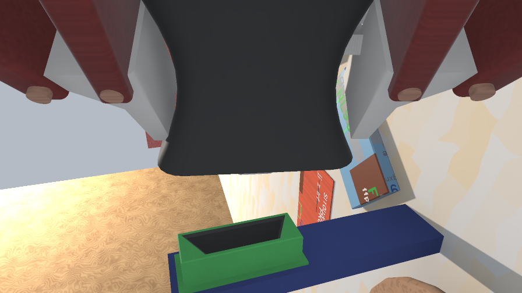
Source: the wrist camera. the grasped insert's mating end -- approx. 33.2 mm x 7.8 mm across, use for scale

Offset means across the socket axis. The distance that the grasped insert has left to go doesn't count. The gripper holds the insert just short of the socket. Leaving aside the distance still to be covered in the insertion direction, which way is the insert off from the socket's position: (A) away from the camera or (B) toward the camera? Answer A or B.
B
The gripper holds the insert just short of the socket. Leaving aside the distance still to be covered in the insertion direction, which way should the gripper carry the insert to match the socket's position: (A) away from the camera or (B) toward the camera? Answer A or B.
A
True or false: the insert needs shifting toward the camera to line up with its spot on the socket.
False
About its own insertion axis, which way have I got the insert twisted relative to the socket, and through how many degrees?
Clockwise, through 11 degrees.
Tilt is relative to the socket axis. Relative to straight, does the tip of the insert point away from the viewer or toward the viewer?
away
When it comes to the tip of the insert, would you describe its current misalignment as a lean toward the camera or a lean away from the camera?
Away
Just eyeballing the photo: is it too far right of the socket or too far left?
It's too far right.
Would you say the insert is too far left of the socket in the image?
No
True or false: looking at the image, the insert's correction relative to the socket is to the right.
False
